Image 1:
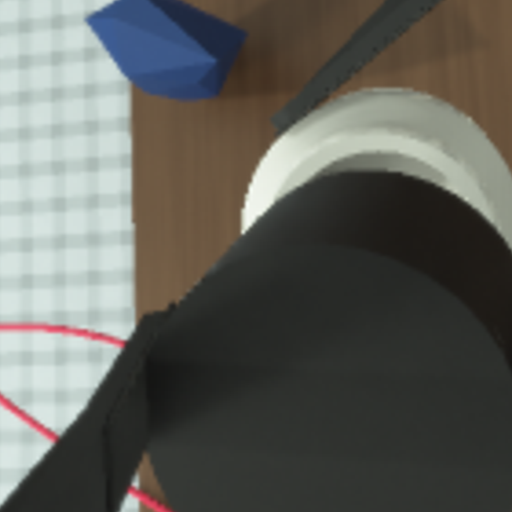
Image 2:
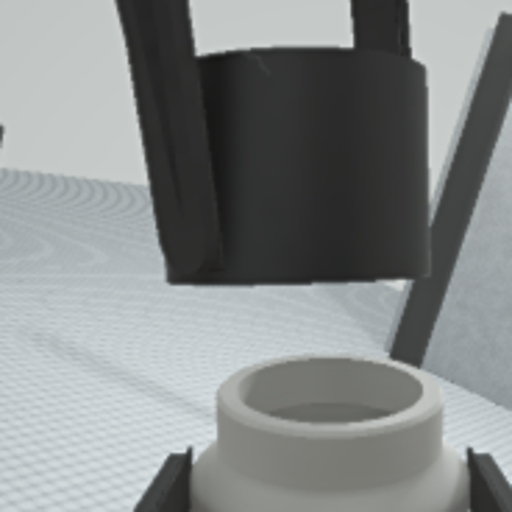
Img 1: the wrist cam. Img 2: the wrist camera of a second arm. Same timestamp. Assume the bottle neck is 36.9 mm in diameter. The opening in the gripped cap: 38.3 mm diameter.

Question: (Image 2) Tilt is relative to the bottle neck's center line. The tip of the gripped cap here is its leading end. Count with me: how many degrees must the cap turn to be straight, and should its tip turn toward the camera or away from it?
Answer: 10.6 degrees, away from the camera.
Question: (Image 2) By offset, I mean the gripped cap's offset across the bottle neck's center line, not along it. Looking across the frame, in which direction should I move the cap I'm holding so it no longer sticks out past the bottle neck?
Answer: To the right.
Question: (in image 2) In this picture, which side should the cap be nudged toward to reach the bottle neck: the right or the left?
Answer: It should be nudged toward the right.
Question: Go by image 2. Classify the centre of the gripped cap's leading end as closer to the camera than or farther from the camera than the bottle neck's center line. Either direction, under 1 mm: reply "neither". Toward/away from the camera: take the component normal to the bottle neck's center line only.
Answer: farther
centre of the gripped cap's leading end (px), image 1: (375, 320)
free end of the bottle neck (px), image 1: (379, 251)
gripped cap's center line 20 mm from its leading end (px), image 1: (347, 385)
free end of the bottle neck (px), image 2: (330, 387)
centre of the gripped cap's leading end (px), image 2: (299, 279)
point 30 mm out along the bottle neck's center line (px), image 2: (330, 201)
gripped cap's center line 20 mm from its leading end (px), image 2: (295, 152)
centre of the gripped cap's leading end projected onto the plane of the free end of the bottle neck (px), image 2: (300, 378)
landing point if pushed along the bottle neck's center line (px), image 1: (380, 292)
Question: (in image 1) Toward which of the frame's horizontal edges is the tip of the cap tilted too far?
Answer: Toward the top edge
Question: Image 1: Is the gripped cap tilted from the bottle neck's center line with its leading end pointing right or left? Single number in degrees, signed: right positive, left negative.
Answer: 7.1
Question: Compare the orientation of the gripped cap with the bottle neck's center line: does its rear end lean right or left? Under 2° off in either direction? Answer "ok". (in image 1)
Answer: left
